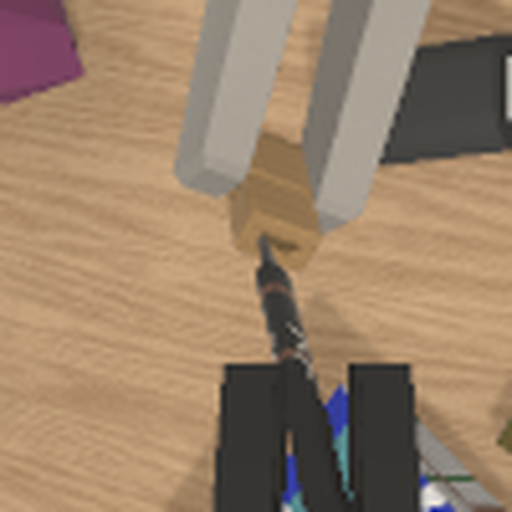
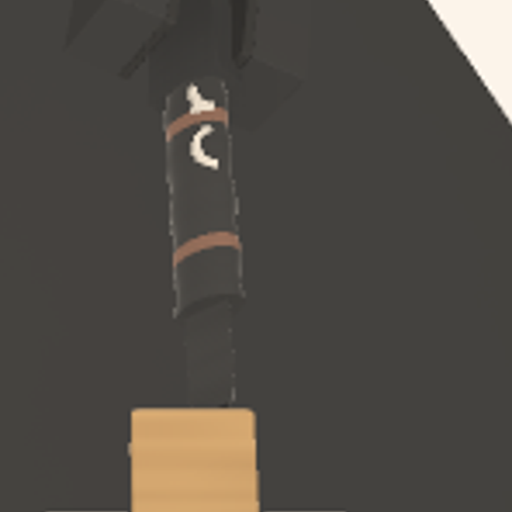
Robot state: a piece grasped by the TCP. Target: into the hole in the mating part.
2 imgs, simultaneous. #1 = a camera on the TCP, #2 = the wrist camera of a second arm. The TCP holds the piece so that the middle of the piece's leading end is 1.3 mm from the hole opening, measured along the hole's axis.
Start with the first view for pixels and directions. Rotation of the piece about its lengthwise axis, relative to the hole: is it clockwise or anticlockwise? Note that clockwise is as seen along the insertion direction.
clockwise

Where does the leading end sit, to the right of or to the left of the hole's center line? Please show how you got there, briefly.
Leading end at (264, 244), hole at (278, 244)
Gap along the axis ≈ 1.3 mm
Pushed straight in, it lands at (263, 239)
Its miss has a component of 13.4 px to the left
Scale that way ≈ 8.46 px/mm
Offset = 13.4 / 8.46 = 1.6 mm
=> left

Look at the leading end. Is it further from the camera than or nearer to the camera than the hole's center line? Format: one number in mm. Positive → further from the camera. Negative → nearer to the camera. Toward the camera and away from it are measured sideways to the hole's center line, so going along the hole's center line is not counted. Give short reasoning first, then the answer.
The first view: leading end at (264, 244), hole at (278, 244)
The second view: leading end at (216, 410), hole at (191, 426)
Let g be the gap along the axis, d the offset away from the first view's camera, and s the offset to the right in the first view
s ≈ -1.6 mm
In the first view it looks -0.3 mm out along the axis: 0.54 g + 0.84 d + 0.01 s = -0.3
In the second view it looks 1.1 mm out along the axis: 0.87 g - 0.4 d + 0.3 s = 1.1
Solving: g = 1.3 mm, d = -1.2 mm
=> -1.2

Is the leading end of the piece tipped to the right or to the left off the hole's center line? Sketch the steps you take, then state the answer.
Leading end at (264, 244)
30 mm back along its center line: (301, 394)
If it were straight, that would be at (290, 398)
The difference has a component of 11.0 px to the right
At about 9.59 px/mm, that's 11.0 / 9.59 = 1.1 mm
Its tail end leans asin(1.1 / 30) = 2° that way, so its leading end points to the left
=> left
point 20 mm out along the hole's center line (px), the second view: (185, 208)
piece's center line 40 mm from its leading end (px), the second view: (189, 7)
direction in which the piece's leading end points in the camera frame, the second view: [0.03, 0.70, -0.71]
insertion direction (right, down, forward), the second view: [0.00, 0.68, -0.73]
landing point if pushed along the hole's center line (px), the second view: (217, 425)
